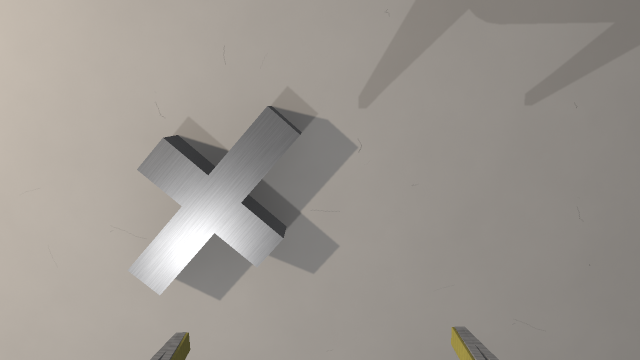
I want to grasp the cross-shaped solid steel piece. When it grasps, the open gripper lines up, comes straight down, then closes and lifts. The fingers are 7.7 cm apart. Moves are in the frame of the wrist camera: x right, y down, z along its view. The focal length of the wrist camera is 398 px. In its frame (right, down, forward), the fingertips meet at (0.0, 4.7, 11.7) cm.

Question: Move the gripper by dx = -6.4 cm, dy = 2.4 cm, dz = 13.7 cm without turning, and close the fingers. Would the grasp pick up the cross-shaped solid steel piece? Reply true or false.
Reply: false
